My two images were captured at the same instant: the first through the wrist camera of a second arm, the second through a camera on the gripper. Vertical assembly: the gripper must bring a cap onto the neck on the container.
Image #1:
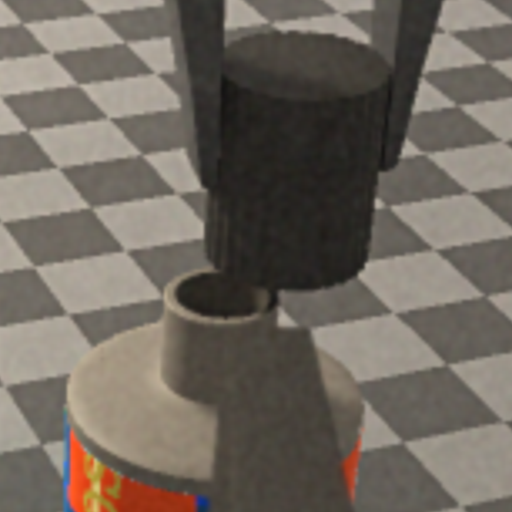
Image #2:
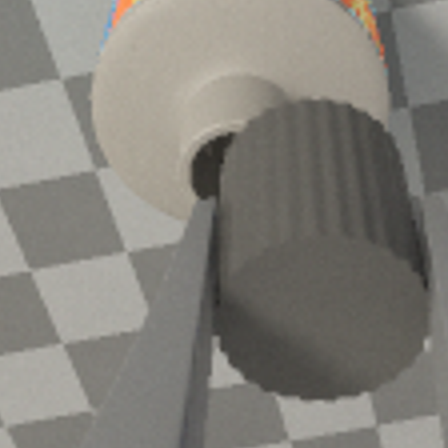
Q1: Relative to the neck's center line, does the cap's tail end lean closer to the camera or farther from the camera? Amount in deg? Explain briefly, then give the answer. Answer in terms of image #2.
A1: If it were straight, the cap would be seen about 34° from end-on
It's seen about 34° from end-on
Its tail end leans 34 - 34 = 0°
So: 0 degrees

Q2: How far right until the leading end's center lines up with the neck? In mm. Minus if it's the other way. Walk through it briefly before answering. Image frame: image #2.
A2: Leading end at (312, 176), neck at (239, 175)
Gap along the axis ≈ 5.4 mm
Pushed straight on, it lands at (310, 156)
Its miss has a component of 71.6 px right
Scale that way ≈ 6.87 px/mm
Offset = 71.6 / 6.87 = 10.4 mm
So: -10.4

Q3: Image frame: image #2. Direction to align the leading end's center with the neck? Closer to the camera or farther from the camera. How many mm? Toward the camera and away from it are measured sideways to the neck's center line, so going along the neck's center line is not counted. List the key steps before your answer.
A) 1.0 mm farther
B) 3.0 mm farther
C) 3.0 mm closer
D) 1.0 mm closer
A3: Image #2: leading end at (312, 176), neck at (239, 175)
Image #1: leading end at (285, 251), neck at (222, 294)
Let g be the gap along the axis, d the offset away from image #2's camera, and s the offset to the right in image #2
s ≈ 10.4 mm
In image #2 it looks 0.0 mm out along the axis: 0.55 g + 0.83 d - 0.05 s = 0.0
In image #1 it looks 7.4 mm out along the axis: 0.87 g - 0.48 d + 0.12 s = 7.4
Solving: g = 5.4 mm, d = -3.0 mm
So: B

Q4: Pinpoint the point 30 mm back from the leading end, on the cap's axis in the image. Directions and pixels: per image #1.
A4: (302, 69)

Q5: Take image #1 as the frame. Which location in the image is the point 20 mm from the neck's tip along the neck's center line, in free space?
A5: (230, 177)

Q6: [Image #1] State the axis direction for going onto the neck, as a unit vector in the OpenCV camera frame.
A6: [0.00, 0.82, 0.58]

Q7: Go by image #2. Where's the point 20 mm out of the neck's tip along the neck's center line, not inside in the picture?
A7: (237, 259)

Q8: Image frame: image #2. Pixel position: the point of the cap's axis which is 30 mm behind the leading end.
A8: (323, 318)

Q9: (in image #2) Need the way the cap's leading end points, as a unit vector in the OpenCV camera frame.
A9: [-0.04, -0.53, 0.85]

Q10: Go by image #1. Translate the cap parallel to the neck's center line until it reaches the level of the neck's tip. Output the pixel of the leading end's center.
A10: (282, 281)
